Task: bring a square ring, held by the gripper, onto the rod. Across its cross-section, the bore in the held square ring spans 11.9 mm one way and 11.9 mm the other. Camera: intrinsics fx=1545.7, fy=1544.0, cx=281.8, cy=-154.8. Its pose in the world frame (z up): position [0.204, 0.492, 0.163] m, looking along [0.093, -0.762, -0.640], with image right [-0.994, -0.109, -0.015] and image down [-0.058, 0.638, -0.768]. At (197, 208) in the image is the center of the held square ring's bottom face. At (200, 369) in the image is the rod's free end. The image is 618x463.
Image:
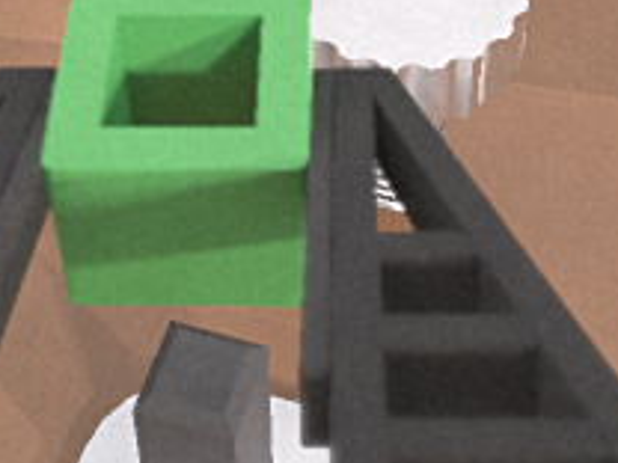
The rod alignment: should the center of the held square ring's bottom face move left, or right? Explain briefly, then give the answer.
Bottom at (197, 208), rod at (200, 369)
Gap along the axis ≈ 22.1 mm
Pushed straight on, it lands at (209, 352)
Its miss has a component of 10.4 px right
Scale that way ≈ 10.66 px/mm
Offset = 10.4 / 10.66 = 1.0 mm
=> Left
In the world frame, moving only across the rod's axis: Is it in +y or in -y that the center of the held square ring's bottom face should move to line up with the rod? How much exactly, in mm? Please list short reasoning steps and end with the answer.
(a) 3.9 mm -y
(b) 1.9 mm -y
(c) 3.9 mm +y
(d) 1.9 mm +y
Move right ≈ -1.0 mm, along [-0.98, -0.22, 0.00]
Move away from the camera ≈ -1.7 mm, along [0.22, -0.98, 0.00]
y: -1.0 × -0.22 + -1.7 × -0.98 = 1.9 mm
=> d
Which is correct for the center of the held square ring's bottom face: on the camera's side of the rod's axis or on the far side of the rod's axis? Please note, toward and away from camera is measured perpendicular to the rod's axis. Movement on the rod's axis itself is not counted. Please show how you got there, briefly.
Bottom at (197, 208), rod at (200, 369)
Gap along the axis ≈ 22.1 mm
Pushed straight on, it lands at (209, 352)
Its miss has a component of 16.5 px away from the camera
Scale that way ≈ 9.48 px/mm
Offset = 16.5 / 9.48 = 1.7 mm
=> Far side
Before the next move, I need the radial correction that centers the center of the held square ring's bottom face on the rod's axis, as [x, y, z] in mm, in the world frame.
[0.6, 1.9, 0.0]
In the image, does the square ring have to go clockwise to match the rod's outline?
Yes.
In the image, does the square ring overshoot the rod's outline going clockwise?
No.
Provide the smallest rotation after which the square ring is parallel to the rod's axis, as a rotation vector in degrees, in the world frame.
[-1, -1, 0]
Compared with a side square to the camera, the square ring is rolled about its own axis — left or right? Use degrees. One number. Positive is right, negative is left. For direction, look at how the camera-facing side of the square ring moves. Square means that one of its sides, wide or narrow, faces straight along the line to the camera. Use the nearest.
-9
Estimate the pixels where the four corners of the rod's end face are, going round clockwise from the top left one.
(178, 327), (248, 347), (224, 413), (151, 392)
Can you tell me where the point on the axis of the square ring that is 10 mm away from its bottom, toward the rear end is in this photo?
(190, 131)
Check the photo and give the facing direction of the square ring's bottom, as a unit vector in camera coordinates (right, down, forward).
[0.03, 0.78, 0.63]
